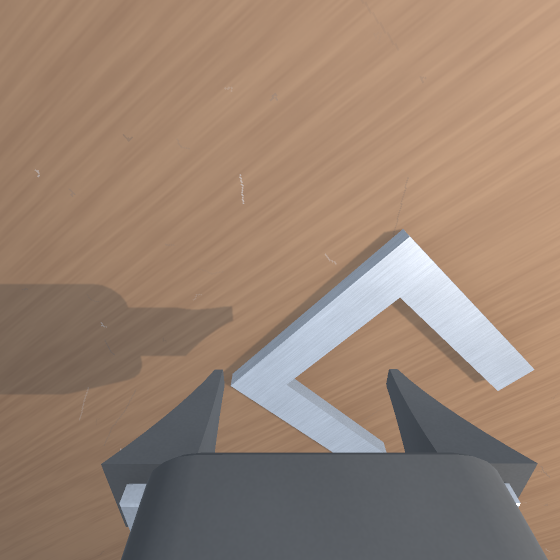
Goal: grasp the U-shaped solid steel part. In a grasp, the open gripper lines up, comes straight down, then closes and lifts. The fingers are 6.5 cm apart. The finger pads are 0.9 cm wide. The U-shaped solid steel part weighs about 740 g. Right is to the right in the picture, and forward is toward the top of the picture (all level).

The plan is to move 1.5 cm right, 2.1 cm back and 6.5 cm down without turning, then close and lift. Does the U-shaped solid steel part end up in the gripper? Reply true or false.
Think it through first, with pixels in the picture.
Open fingertips: [267, 323] and [377, 323]
Their height above the table: 0.6 cm
Way in: clear.
The fingers overlap it by 0.5 cm from their tips.
They meet a corner or a slope.
That's too steep for friction to hold.
Answer: false

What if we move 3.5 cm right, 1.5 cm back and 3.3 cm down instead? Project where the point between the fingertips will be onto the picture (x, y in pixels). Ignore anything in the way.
[369, 351]

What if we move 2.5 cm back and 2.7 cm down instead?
[300, 374]

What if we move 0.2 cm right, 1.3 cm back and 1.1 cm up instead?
[311, 422]
